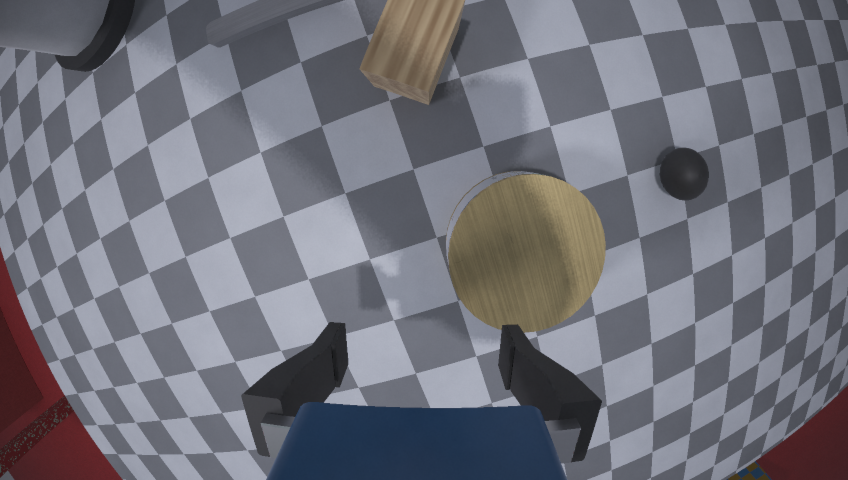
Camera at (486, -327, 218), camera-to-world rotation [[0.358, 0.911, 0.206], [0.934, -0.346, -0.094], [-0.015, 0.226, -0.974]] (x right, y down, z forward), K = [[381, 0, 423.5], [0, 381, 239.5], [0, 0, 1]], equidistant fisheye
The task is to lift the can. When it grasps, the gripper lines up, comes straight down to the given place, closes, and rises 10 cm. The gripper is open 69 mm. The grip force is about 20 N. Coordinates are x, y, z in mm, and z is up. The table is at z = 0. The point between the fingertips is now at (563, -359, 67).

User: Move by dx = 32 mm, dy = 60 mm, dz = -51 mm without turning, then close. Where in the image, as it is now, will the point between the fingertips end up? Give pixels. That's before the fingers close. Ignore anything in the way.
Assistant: (538, 313)

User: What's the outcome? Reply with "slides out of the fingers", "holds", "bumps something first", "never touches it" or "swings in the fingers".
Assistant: bumps something first

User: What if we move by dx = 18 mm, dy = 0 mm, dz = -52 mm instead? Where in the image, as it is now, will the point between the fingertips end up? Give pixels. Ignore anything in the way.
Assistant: (435, 327)

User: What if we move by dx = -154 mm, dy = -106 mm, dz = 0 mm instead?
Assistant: (119, 128)
